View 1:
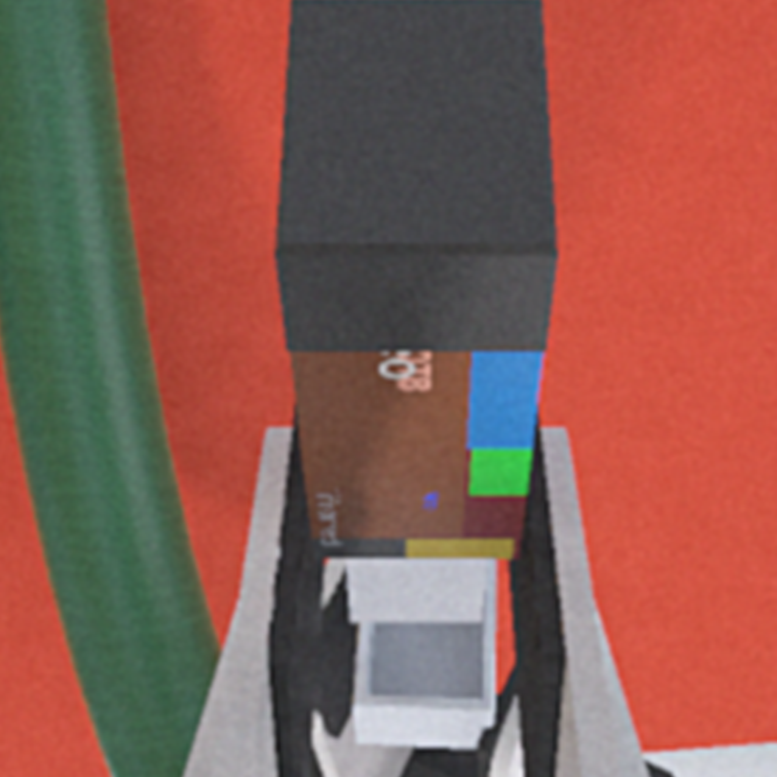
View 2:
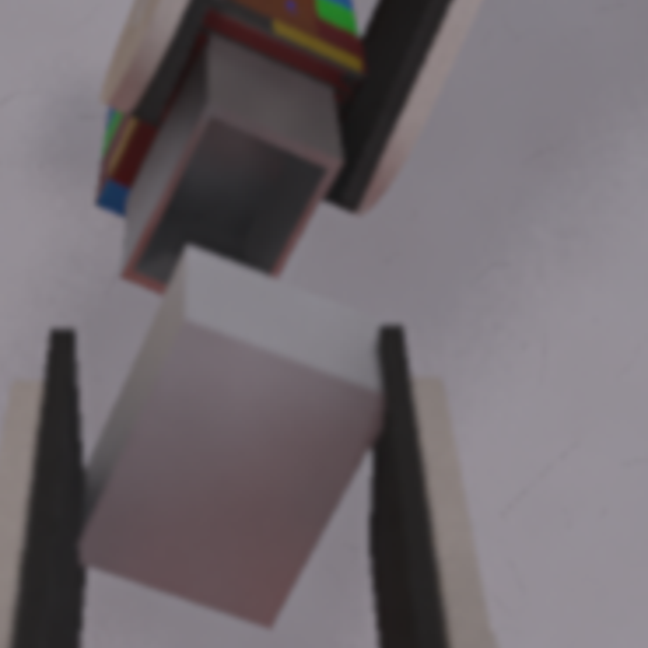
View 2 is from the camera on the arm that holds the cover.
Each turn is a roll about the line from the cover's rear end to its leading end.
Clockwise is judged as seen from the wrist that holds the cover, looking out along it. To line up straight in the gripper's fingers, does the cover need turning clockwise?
no
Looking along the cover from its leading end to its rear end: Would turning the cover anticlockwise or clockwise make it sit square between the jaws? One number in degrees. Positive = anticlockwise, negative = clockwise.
-24
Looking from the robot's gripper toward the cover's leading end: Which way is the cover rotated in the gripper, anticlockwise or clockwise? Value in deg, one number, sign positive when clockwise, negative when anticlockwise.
24
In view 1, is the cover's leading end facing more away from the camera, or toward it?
toward
